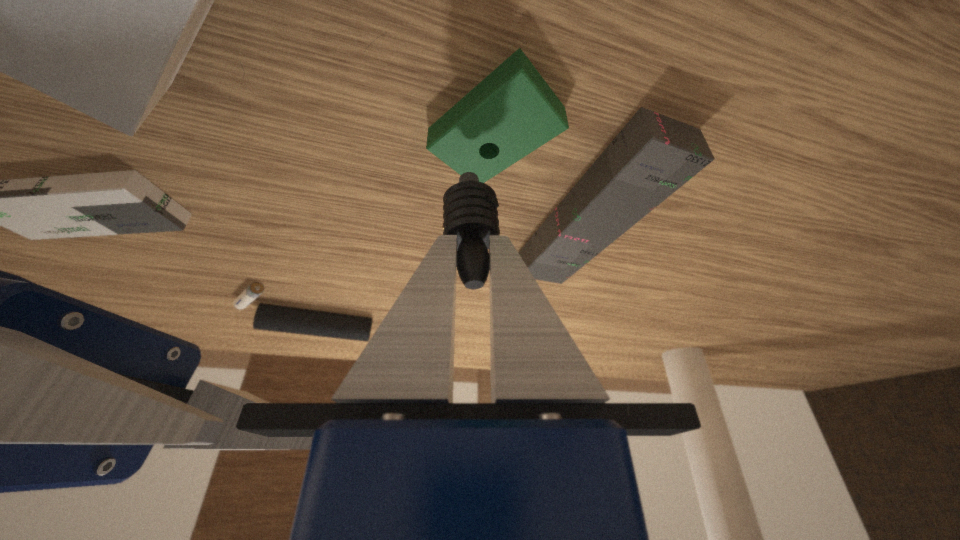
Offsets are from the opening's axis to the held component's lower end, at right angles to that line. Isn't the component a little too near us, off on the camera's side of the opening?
No
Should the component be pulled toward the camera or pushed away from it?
pulled
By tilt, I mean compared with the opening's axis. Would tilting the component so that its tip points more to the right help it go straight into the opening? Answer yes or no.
yes
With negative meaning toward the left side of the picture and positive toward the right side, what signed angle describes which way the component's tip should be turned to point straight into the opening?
+3°
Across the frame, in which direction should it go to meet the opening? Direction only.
right
